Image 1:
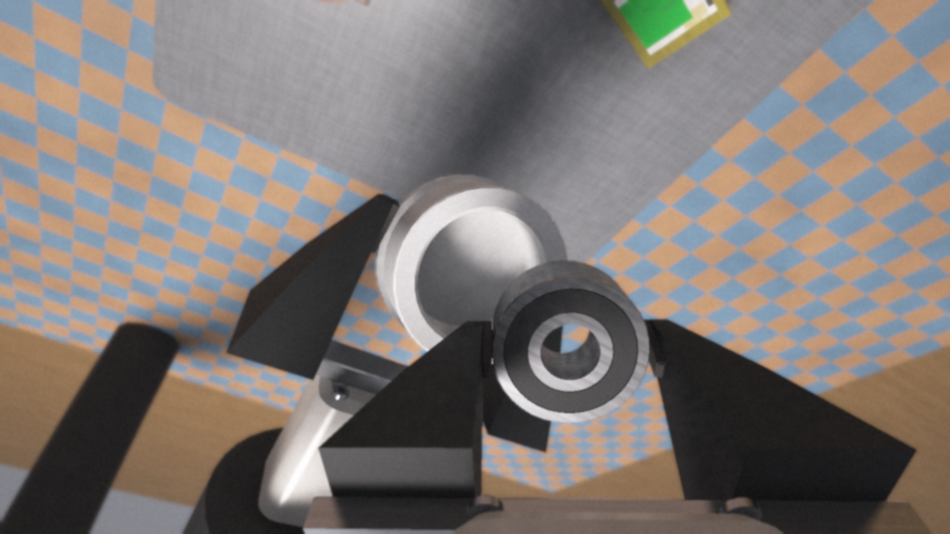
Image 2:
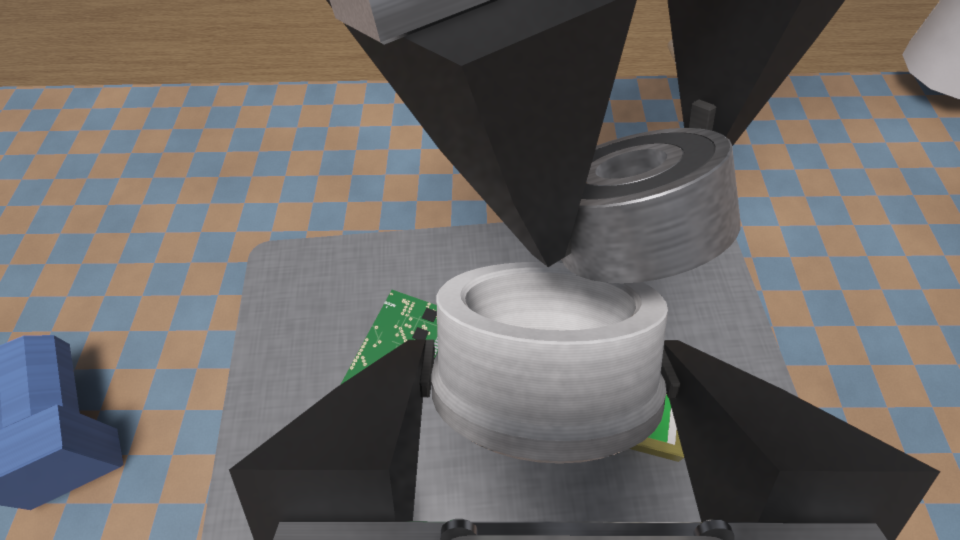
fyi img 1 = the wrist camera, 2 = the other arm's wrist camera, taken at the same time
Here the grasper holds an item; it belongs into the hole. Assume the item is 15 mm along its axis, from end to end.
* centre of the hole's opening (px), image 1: (486, 279)
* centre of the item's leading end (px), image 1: (562, 328)
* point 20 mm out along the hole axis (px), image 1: (516, 302)
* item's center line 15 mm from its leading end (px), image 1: (570, 352)
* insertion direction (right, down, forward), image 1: [-0.31, -0.22, 0.92]
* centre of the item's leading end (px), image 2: (645, 234)
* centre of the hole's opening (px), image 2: (549, 293)
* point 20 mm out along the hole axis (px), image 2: (553, 197)
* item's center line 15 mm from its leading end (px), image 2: (630, 163)
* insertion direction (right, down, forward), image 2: [0.00, 0.95, 0.30]
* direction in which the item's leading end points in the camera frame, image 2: [0.31, 0.84, 0.44]
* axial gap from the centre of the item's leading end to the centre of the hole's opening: 13.1 mm
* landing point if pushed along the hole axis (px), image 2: (638, 297)
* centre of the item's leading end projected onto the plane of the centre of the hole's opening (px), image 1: (539, 311)

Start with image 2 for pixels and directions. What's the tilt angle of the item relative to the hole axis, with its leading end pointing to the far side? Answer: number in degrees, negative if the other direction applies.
14

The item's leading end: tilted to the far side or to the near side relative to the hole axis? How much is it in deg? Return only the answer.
far side, 14 degrees
